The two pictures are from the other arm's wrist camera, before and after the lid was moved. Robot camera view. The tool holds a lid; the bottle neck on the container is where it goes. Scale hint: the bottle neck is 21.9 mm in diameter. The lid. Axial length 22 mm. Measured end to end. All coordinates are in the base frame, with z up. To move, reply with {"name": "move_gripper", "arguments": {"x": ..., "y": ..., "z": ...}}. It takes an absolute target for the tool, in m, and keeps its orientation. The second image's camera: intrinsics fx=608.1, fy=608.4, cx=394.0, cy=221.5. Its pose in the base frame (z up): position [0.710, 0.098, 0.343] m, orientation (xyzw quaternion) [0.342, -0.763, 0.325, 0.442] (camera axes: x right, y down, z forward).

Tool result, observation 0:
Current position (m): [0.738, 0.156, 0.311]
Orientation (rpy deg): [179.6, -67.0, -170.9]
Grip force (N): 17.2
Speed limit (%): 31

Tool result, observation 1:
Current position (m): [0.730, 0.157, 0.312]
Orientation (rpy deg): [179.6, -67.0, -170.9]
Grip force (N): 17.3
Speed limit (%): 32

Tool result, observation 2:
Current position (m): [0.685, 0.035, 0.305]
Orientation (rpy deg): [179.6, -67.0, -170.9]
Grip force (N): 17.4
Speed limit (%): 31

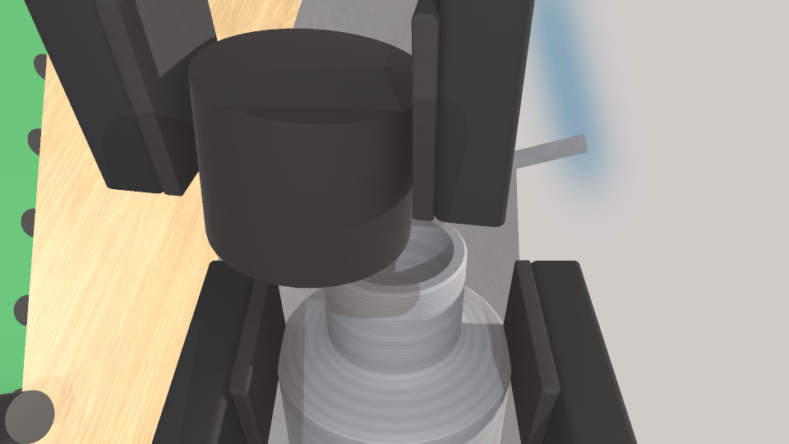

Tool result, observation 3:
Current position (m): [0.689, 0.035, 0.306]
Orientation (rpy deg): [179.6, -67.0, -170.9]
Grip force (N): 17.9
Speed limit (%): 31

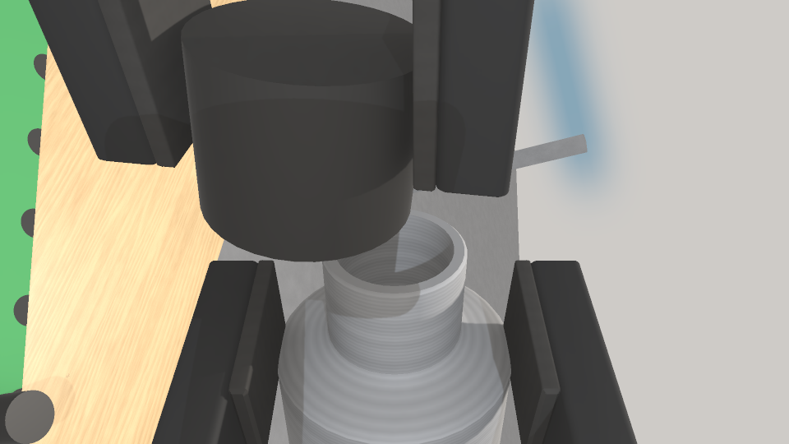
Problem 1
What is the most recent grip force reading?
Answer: 17.9 N
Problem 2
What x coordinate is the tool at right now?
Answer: 0.689 m
